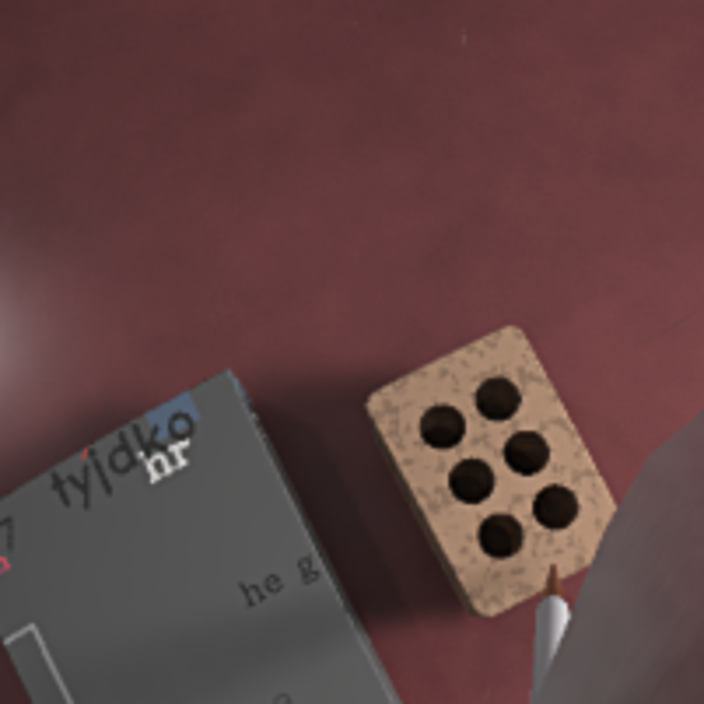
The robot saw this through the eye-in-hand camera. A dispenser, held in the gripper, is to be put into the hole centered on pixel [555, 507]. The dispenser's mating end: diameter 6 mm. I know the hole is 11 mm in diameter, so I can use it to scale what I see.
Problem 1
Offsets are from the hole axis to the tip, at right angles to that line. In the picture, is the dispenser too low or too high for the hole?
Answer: It's too low in the picture.
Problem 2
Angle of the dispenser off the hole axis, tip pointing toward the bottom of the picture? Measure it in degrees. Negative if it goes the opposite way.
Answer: -20
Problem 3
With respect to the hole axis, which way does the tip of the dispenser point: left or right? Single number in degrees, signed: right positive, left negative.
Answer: 8
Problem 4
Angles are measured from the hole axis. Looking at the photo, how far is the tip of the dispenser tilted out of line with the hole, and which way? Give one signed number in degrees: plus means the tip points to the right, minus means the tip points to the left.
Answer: 8°
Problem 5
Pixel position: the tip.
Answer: (553,565)
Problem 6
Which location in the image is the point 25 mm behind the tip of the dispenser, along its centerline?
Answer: (552,600)
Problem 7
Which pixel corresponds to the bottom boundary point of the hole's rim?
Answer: (555,530)
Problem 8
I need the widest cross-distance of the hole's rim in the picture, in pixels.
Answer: 47
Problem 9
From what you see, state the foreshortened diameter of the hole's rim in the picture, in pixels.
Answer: 46
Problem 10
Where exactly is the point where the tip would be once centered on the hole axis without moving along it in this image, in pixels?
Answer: (557,506)
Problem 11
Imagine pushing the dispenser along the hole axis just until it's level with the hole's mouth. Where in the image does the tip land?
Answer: (551,565)
